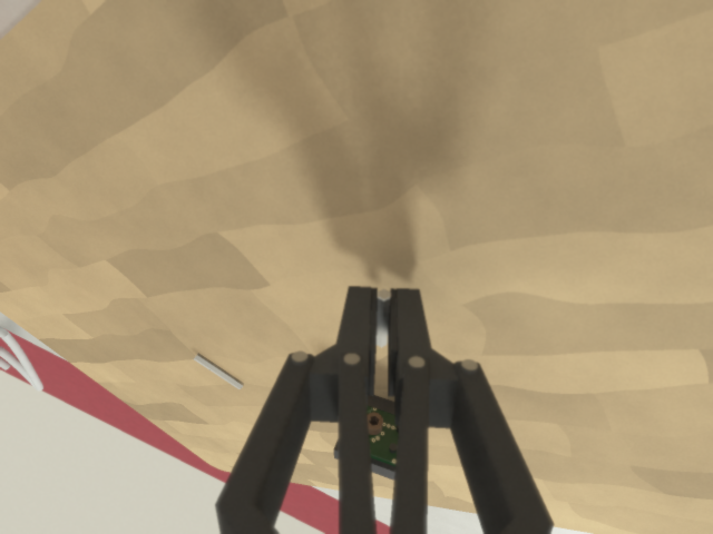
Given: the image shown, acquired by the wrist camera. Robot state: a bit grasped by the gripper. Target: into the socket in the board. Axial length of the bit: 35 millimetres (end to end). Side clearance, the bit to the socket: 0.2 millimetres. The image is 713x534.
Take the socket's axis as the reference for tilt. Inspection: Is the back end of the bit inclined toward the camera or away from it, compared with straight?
The back end is inclined 3.7° toward the camera.
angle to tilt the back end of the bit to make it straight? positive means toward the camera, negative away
-3.7°
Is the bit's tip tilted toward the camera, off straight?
No.
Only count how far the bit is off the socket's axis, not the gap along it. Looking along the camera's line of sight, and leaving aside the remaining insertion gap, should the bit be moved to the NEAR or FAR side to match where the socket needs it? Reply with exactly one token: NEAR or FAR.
NEAR
